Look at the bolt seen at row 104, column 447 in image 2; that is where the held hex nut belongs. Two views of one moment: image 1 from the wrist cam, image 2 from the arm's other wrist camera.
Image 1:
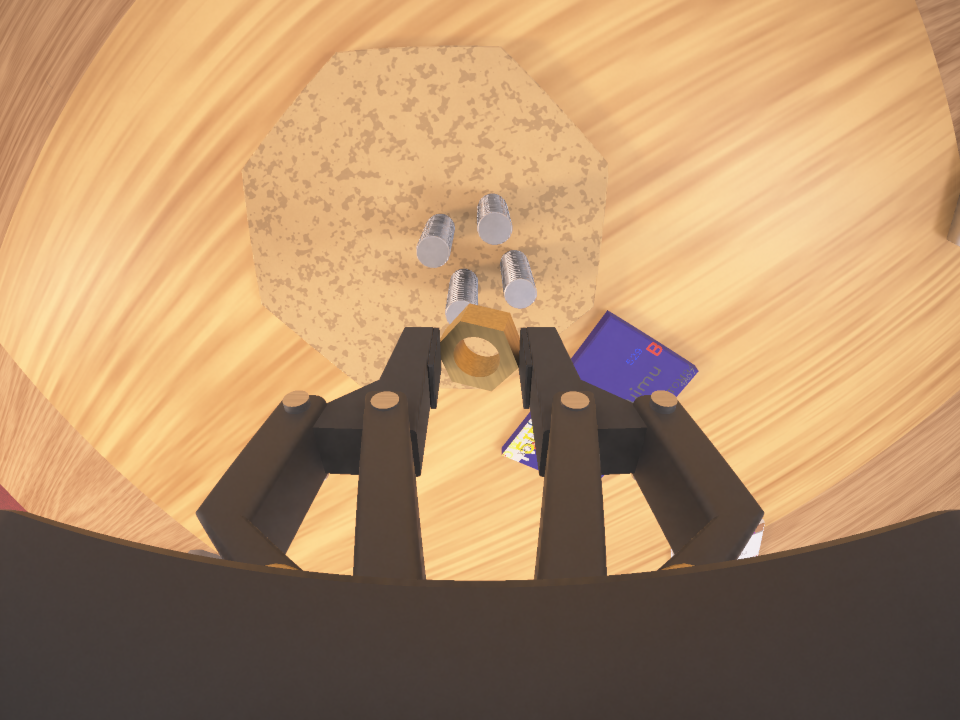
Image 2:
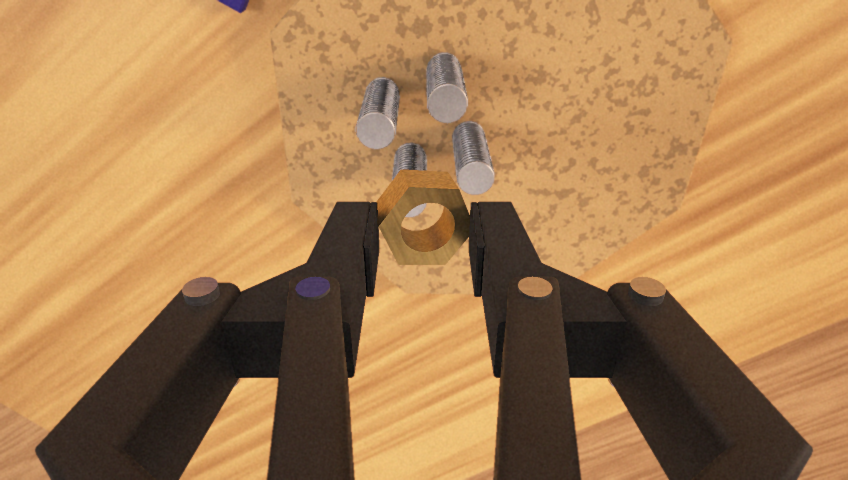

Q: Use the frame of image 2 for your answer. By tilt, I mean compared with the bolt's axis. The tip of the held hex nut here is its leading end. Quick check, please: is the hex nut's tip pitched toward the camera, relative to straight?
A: No
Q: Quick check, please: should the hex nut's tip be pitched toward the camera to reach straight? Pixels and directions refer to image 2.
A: Yes
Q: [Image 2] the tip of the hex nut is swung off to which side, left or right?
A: left
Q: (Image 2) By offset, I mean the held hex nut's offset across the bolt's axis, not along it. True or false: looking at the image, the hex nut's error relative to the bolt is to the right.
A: False
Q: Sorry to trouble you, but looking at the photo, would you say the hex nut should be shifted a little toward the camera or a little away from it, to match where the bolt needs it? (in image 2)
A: toward
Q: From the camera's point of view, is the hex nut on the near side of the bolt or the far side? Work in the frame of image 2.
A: The far side.
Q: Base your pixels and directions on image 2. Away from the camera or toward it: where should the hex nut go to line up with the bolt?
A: Toward it
